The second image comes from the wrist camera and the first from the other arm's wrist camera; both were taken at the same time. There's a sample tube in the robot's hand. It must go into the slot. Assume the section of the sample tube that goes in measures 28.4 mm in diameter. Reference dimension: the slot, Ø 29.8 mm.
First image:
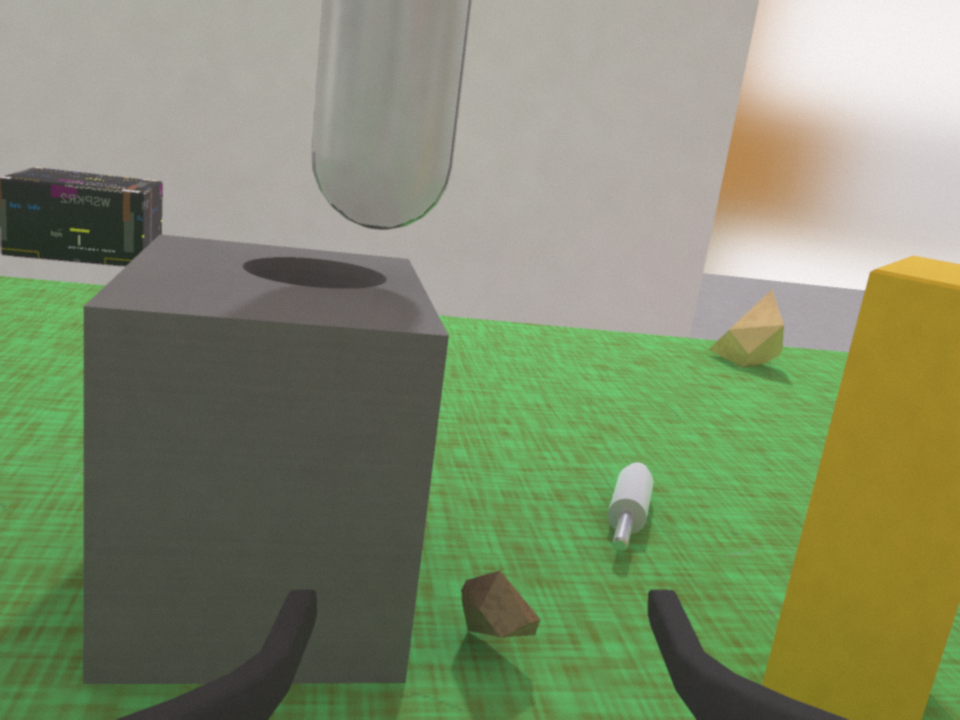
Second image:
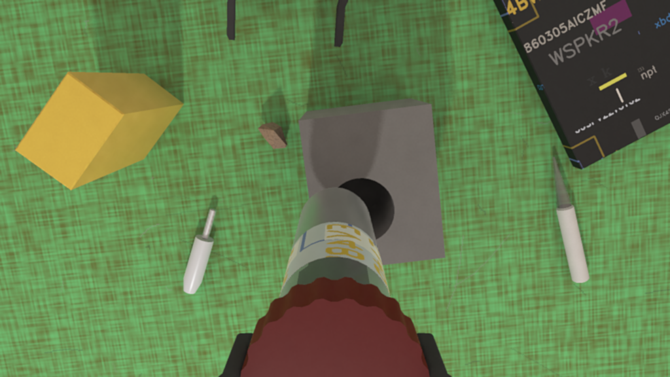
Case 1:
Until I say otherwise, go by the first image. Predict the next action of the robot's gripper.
Move the sample tube 11 mm to the left and 2 mm away from the viewer. Then guide it straight in.
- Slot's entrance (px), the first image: x=315, y=271
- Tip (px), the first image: x=375, y=227
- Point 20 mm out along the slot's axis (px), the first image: x=323, y=175
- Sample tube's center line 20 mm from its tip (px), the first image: x=385, y=127
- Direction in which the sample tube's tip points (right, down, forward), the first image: [-0.13, 0.95, 0.28]
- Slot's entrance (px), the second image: x=361, y=211
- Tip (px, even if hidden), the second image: x=335, y=214
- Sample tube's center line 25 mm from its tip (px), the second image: x=335, y=230
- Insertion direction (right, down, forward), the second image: [0.00, -0.19, 0.98]
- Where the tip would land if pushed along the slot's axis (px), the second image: x=335, y=208
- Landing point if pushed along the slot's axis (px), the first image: x=370, y=279
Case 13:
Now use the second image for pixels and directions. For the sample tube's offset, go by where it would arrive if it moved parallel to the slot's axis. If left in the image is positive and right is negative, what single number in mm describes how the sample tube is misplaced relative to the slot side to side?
+12 mm
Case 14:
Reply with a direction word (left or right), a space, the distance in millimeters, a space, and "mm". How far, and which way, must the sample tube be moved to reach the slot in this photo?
right 12 mm
